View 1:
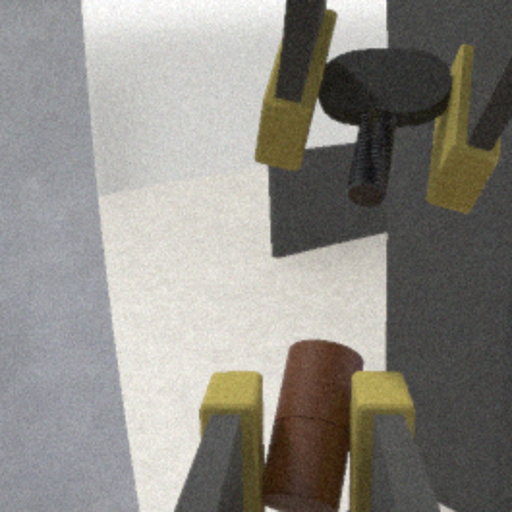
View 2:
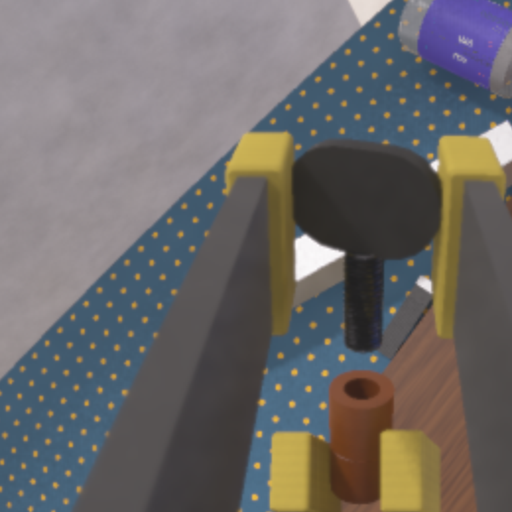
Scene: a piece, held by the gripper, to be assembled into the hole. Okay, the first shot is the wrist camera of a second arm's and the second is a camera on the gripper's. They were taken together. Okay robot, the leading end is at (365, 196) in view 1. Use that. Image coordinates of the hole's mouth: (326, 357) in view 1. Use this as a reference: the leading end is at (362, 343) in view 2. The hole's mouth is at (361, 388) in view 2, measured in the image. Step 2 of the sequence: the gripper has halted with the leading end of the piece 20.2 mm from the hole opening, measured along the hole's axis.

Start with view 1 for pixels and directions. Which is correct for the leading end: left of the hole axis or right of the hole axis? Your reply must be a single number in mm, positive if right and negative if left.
1
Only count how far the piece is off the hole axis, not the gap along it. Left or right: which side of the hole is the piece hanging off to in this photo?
right
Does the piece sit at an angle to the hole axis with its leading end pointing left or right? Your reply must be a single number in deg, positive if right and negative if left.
0.2
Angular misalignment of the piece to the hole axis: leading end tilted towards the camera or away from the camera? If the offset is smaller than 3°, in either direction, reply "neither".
neither
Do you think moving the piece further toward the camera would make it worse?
Yes
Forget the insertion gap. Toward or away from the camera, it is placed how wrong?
Too much toward the camera
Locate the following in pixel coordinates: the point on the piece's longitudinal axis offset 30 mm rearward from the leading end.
(388, 62)
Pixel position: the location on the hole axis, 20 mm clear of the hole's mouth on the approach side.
(346, 250)
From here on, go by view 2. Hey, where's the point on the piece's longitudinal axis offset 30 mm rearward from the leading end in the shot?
(365, 155)
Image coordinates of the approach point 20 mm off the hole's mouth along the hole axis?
(363, 293)
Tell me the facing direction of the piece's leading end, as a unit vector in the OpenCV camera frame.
[0.00, 0.90, 0.44]
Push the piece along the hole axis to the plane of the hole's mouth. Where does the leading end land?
(360, 444)
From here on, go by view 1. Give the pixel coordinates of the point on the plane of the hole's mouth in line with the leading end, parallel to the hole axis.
(344, 311)
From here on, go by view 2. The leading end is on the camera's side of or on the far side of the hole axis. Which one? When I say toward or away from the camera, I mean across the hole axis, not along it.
camera's side
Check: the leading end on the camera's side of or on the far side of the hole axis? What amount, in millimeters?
camera's side, 15 mm
